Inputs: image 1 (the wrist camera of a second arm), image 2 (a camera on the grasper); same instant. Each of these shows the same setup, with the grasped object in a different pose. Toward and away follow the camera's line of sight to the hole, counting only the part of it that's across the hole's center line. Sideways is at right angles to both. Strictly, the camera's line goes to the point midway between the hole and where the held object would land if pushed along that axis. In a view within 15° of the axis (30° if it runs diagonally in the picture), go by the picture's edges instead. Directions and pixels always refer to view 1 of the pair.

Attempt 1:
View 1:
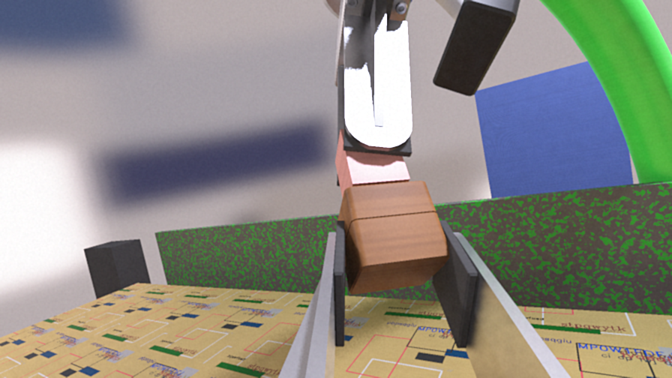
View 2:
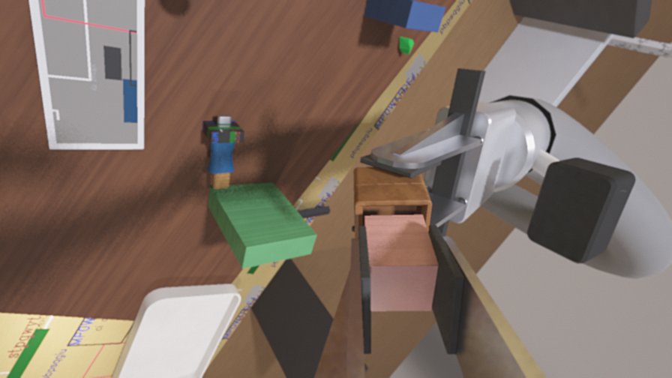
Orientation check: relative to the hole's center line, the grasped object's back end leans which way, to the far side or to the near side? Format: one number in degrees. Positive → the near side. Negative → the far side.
0
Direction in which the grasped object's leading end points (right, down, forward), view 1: [0.16, 0.84, -0.52]

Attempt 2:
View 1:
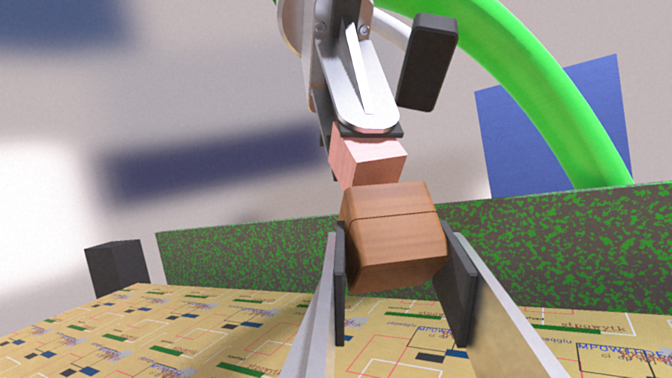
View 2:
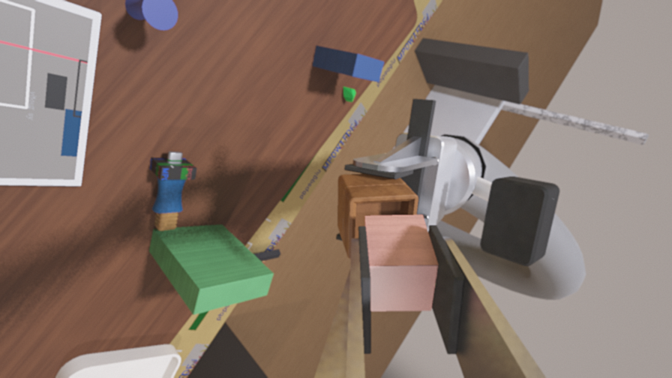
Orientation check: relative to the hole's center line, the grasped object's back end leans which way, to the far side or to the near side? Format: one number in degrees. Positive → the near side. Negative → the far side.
-7
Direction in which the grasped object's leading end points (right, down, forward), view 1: [0.33, 0.70, -0.63]

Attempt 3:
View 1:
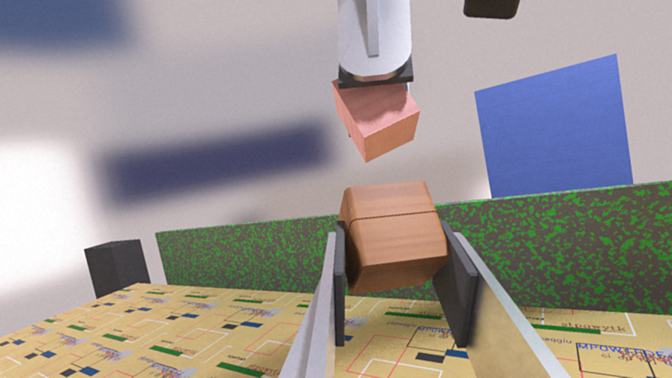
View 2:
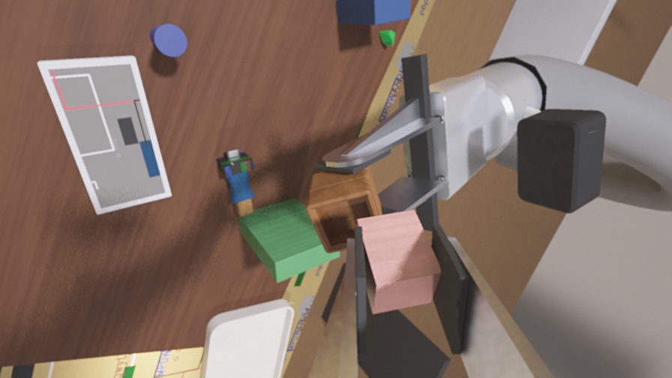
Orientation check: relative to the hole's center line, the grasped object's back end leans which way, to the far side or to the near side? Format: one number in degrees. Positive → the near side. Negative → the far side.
14
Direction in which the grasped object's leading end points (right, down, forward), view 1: [0.43, 0.84, -0.34]

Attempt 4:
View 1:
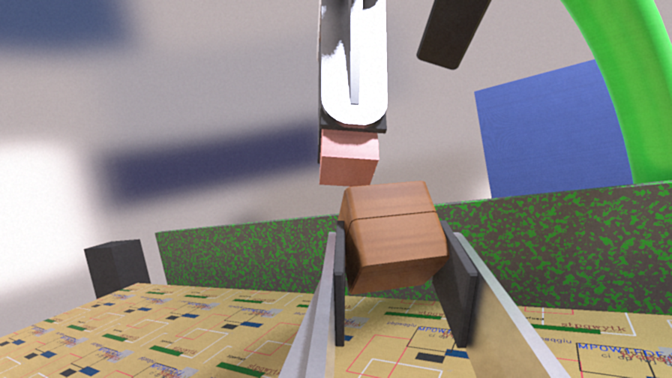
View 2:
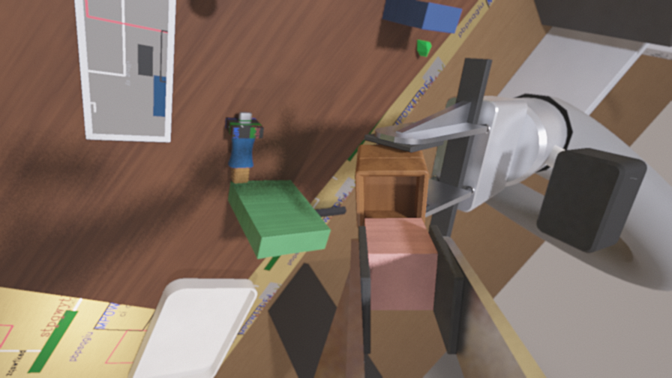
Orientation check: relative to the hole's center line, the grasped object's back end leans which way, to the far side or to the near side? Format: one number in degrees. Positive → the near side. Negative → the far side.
1
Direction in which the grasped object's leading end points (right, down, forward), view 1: [-0.02, 0.87, -0.49]

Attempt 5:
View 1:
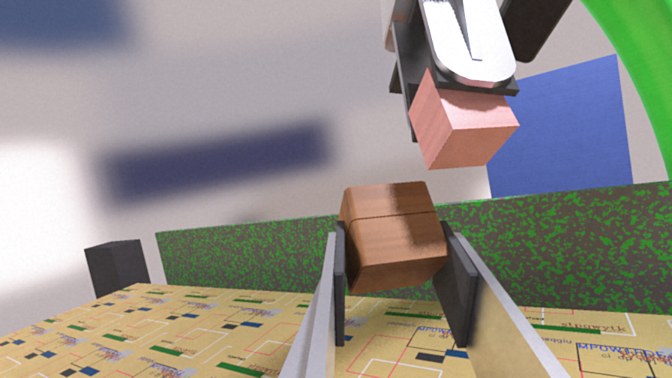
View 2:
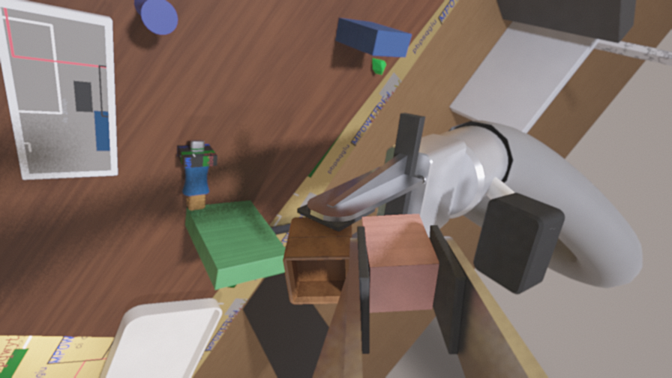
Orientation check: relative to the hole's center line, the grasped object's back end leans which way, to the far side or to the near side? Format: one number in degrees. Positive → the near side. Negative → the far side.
2
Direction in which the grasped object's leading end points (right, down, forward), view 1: [0.16, 0.86, -0.48]

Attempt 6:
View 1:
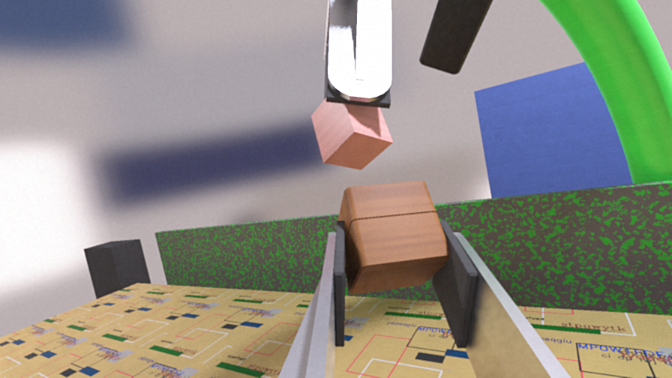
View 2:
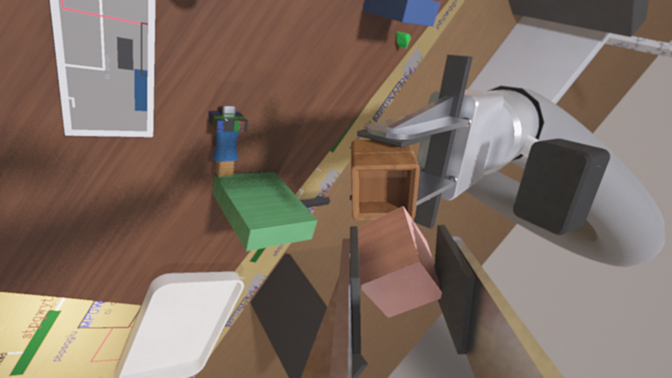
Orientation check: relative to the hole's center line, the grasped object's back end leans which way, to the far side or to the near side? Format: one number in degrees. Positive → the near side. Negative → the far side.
5
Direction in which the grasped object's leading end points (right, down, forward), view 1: [0.23, 0.86, -0.46]
